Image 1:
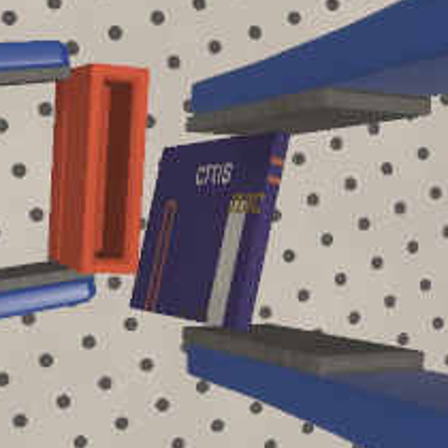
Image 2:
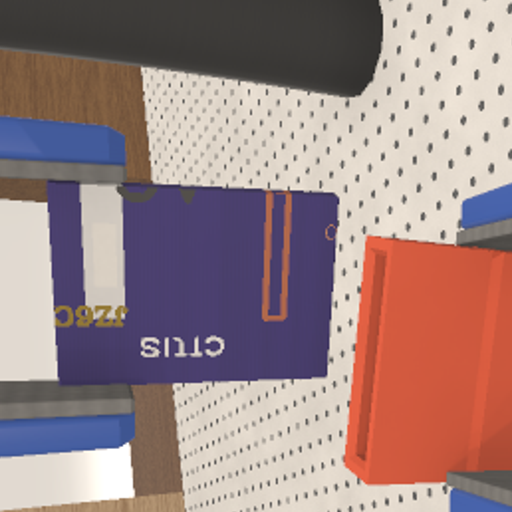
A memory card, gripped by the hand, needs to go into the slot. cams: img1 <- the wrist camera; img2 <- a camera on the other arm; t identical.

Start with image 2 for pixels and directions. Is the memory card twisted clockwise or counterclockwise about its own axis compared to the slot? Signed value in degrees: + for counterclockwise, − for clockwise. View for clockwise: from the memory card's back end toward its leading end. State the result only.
-11

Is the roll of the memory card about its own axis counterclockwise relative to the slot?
No

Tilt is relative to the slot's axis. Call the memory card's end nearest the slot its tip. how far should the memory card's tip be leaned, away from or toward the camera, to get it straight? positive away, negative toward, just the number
+6°

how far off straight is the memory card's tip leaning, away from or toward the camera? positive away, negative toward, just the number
-6°

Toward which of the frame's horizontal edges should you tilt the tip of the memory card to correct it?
Toward the bottom edge

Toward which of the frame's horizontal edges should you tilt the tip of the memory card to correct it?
Toward the bottom edge

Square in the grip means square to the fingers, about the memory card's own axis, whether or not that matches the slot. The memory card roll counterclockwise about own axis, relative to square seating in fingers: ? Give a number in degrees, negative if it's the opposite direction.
-12

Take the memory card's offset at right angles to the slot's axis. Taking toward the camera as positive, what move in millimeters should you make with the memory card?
3.7 mm

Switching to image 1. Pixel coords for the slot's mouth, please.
(115, 170)

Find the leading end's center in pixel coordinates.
(152, 229)

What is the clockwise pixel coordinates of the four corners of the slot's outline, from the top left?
(105, 78), (135, 81), (125, 259), (96, 259)

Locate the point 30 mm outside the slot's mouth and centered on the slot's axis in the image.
(189, 177)

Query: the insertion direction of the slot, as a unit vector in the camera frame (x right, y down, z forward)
[-0.39, -0.12, 0.91]

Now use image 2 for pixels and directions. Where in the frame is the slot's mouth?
(366, 359)

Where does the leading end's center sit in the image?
(331, 288)

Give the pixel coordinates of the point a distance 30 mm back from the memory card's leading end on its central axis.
(72, 287)

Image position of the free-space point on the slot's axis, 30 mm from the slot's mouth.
(112, 350)

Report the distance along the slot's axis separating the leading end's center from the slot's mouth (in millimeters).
3.8 mm

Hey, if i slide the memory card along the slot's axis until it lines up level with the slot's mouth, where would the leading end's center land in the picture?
(359, 290)

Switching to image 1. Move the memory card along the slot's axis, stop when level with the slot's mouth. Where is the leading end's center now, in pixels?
(143, 226)

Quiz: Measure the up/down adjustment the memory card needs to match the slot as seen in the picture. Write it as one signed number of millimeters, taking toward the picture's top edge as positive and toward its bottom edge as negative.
+7.5 mm

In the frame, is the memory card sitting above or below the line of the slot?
Below
